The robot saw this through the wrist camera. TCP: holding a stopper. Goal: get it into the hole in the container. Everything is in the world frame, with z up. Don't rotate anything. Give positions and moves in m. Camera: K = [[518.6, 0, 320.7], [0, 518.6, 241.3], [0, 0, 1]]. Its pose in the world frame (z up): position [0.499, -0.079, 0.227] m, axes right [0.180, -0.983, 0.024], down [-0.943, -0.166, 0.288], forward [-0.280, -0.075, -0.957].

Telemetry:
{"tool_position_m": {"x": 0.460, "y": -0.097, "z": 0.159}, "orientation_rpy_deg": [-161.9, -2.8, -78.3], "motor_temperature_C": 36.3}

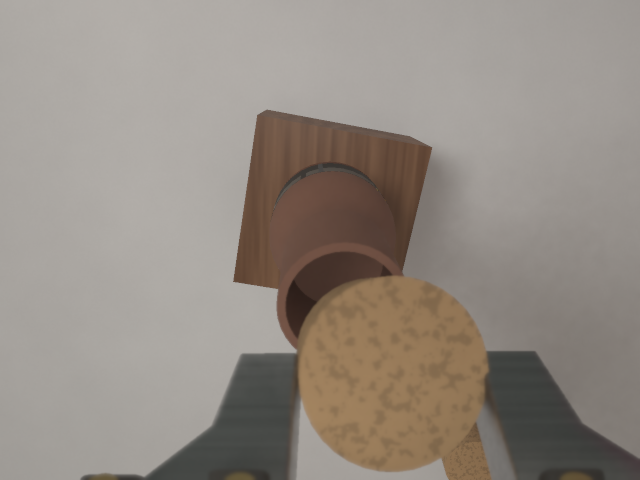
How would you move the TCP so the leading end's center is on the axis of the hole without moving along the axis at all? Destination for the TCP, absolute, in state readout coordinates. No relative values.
{"x": 0.461, "y": -0.096, "z": 0.159}
